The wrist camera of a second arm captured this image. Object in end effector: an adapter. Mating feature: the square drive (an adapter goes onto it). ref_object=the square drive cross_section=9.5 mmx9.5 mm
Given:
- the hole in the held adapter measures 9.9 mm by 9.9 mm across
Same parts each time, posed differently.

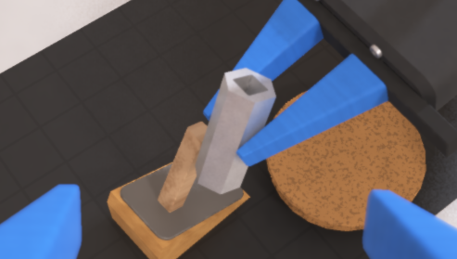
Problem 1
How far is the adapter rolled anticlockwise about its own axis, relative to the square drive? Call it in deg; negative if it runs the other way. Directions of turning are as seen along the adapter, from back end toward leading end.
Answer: -8.6

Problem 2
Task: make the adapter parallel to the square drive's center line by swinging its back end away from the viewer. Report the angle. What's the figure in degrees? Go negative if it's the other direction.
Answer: -1.0

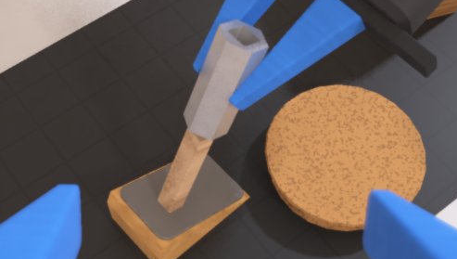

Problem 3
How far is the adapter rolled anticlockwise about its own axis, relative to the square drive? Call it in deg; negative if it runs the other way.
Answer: 0.0

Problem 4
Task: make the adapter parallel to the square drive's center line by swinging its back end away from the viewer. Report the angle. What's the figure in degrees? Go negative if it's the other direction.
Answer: 0.0

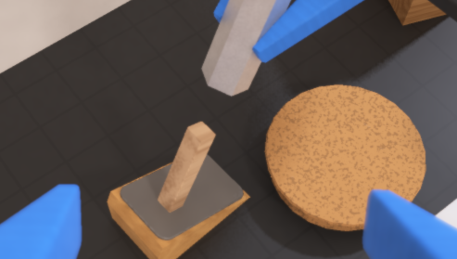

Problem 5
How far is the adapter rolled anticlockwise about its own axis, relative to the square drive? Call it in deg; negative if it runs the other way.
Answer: 0.0

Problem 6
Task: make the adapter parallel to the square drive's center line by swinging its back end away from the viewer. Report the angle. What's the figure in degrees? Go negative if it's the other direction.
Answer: 0.0

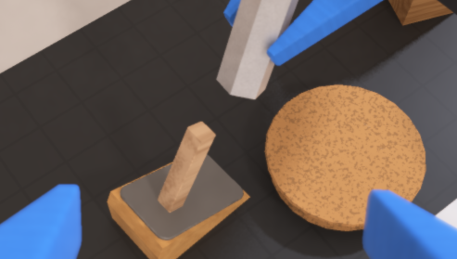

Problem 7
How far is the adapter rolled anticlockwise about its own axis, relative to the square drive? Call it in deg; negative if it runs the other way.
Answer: 15.9

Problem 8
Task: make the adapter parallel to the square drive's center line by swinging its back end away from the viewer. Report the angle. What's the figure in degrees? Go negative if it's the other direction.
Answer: -3.1

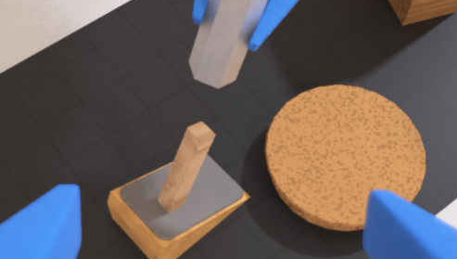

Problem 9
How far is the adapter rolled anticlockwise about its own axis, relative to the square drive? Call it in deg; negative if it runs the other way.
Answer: 0.7

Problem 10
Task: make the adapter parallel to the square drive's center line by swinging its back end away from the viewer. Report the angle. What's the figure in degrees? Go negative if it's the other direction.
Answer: 4.6

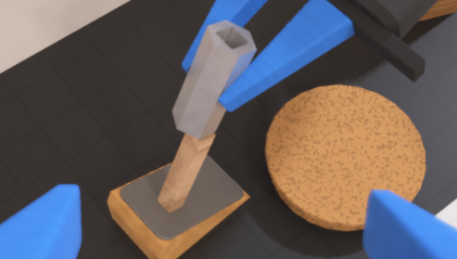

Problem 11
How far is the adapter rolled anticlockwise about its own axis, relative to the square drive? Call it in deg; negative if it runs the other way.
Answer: 0.0

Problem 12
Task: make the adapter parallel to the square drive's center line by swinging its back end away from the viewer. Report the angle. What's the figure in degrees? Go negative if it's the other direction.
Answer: 3.3
